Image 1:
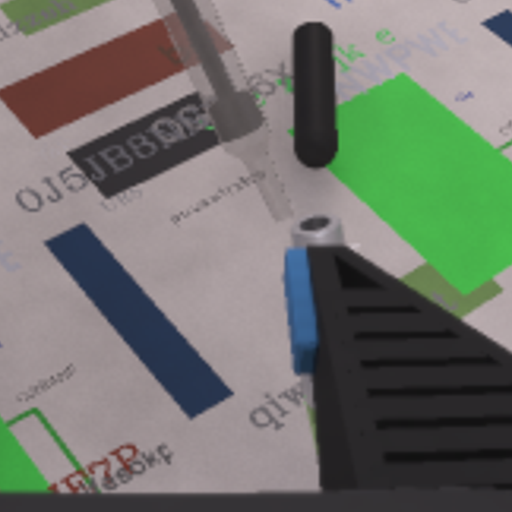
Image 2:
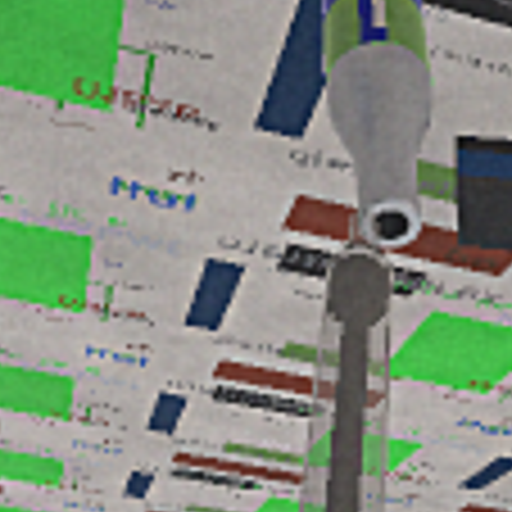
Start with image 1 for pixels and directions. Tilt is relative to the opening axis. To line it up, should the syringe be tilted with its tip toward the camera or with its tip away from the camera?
Tilt it 5° with its tip away from the camera.

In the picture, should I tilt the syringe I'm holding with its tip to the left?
Yes

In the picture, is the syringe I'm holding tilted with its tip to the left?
No

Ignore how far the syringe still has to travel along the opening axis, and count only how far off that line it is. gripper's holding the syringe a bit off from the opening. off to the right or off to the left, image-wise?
to the left
